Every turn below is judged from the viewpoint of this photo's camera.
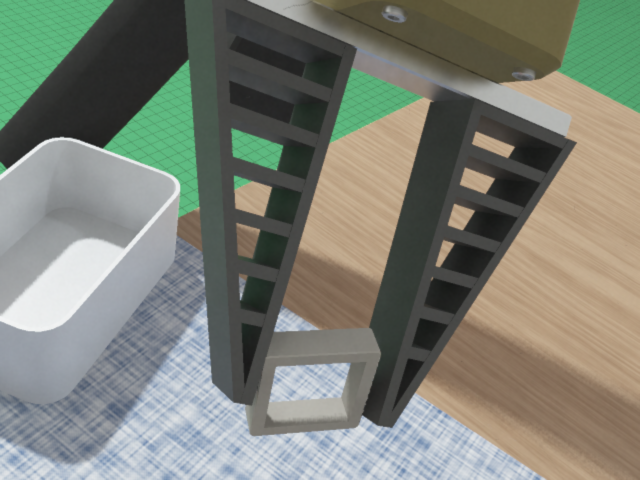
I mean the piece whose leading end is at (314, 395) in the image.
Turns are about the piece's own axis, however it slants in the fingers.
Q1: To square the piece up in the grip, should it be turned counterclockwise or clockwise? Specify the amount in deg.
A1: Clockwise, 18°
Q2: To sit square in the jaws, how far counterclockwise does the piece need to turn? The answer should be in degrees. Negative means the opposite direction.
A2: -18
